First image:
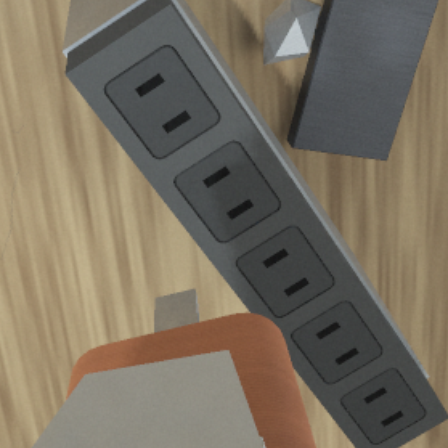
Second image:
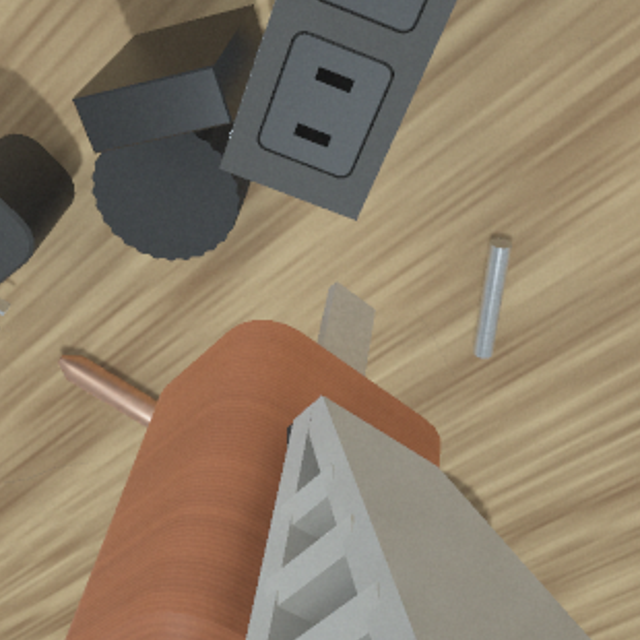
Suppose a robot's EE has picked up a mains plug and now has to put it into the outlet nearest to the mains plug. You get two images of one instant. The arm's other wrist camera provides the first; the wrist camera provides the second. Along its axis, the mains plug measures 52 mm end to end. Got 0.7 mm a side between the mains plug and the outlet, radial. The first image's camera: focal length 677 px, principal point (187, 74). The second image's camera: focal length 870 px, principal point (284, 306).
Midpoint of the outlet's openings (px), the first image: (163, 103)
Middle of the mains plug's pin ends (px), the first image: (185, 332)
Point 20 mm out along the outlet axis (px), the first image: (171, 135)
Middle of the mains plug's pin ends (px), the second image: (320, 322)
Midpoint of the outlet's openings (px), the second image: (323, 108)
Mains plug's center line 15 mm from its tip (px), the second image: (300, 410)
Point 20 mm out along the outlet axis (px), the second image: (312, 146)
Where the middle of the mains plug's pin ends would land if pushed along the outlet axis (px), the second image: (359, 105)
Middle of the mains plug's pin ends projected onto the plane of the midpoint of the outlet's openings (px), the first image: (149, 126)

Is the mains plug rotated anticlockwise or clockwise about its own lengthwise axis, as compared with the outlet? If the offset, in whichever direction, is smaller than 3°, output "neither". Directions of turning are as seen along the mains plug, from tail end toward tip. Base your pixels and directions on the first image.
Clockwise

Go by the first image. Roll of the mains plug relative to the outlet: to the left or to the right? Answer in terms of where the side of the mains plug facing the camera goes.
Right

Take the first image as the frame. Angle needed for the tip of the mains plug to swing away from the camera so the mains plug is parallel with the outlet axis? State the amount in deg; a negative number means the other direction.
-8.6

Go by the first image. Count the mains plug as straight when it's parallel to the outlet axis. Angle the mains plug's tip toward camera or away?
toward

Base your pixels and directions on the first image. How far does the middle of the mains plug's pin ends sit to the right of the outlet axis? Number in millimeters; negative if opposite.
-4.9

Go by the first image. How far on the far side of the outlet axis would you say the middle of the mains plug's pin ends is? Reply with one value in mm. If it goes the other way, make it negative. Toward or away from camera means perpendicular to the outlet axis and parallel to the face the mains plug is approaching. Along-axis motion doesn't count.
5.6

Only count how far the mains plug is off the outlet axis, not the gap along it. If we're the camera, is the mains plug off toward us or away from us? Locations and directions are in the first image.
away from us
